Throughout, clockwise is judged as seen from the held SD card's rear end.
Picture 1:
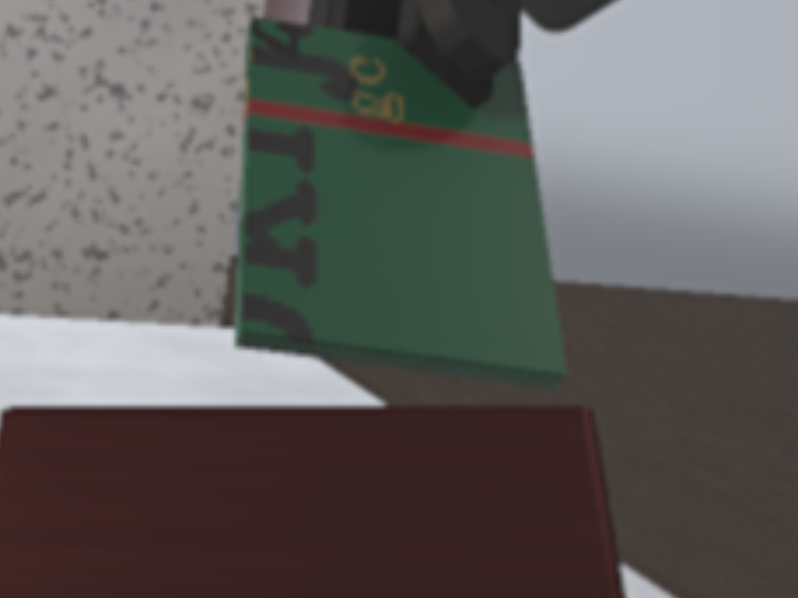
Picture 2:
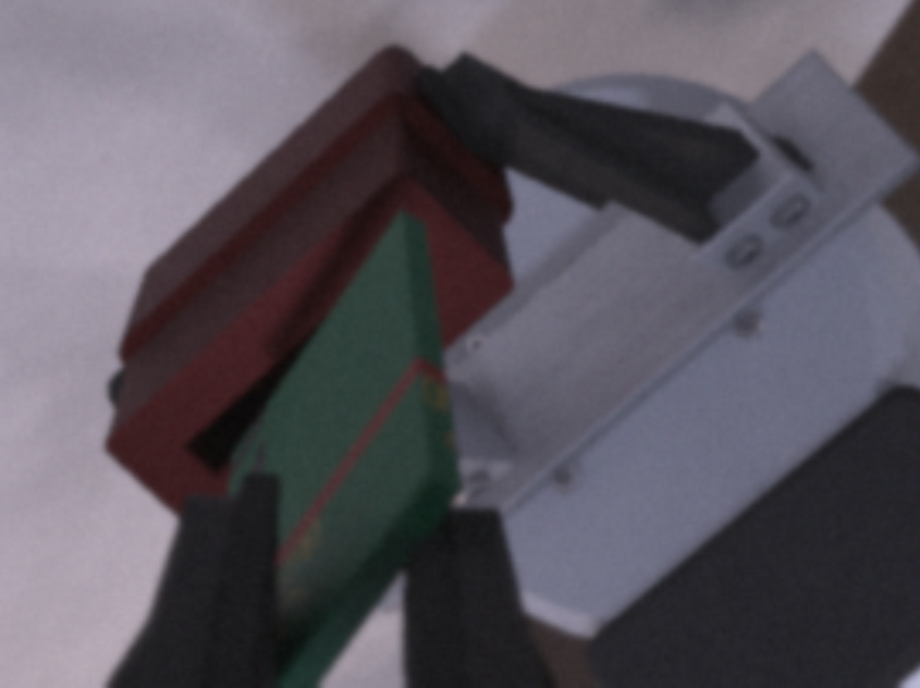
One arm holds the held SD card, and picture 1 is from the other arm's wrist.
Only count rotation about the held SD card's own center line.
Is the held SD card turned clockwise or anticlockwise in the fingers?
Clockwise

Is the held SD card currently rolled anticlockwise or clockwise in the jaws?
Clockwise
